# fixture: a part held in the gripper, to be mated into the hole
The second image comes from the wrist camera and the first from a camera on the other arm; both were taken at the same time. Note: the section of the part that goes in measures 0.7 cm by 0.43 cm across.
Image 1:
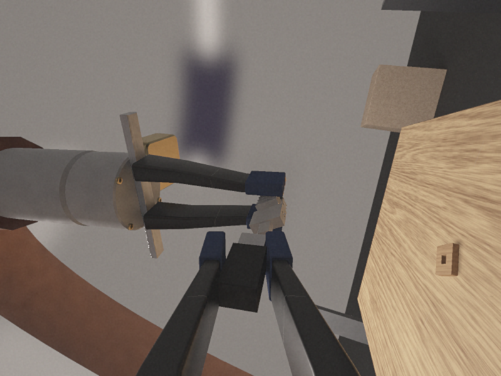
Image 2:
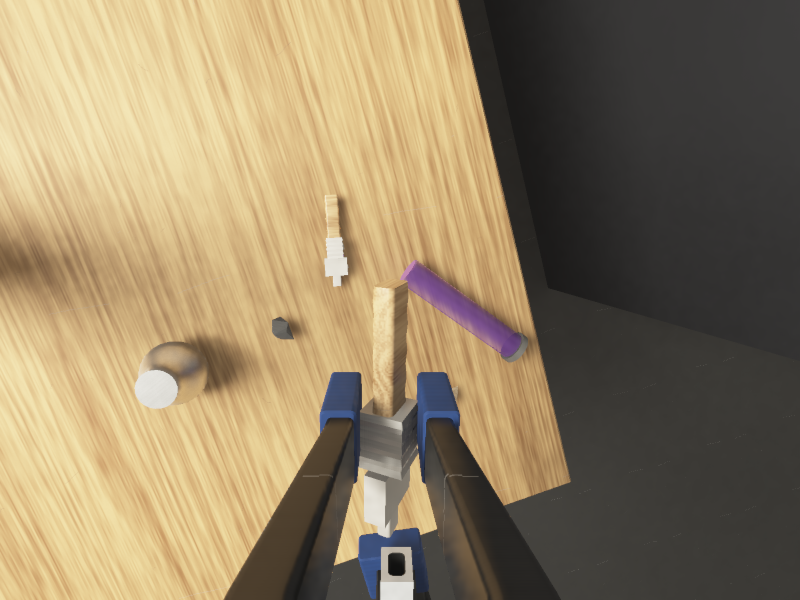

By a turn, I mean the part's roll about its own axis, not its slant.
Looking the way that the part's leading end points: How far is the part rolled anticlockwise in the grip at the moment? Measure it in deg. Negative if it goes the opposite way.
-24.2
